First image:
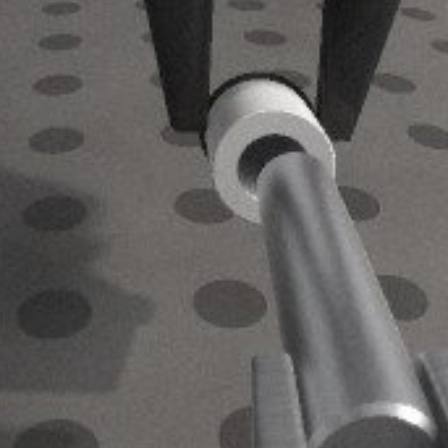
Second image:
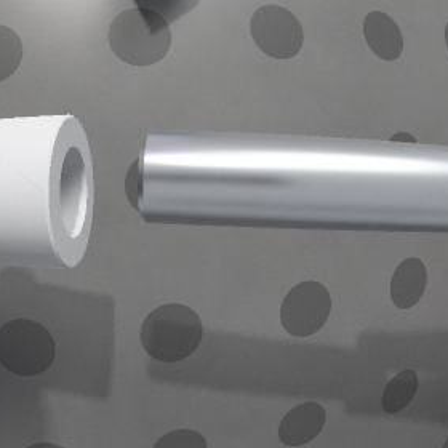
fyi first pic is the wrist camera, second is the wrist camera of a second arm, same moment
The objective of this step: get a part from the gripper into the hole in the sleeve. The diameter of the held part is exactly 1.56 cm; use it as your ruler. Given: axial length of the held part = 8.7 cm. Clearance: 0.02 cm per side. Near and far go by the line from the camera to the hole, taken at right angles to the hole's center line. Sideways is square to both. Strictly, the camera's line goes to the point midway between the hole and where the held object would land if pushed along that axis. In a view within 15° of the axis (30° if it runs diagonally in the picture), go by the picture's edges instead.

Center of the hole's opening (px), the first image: (274, 169)
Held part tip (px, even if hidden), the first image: (294, 187)
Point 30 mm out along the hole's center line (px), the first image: (294, 220)
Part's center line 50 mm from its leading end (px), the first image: (329, 303)
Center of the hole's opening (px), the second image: (74, 191)
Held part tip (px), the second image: (143, 176)
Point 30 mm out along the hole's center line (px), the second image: (250, 191)
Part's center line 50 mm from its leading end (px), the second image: (420, 188)
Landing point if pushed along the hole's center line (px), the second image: (74, 176)
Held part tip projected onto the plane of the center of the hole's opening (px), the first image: (286, 168)
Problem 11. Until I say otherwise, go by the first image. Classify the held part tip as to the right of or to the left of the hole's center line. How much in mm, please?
Right, 2.5 mm
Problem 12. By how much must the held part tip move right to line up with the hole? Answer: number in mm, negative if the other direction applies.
-2.5
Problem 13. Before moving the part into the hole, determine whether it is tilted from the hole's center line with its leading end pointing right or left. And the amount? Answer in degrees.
Right, 2°
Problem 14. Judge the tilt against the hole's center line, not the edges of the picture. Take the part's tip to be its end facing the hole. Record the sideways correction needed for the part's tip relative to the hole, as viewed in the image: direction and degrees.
Left, 2°
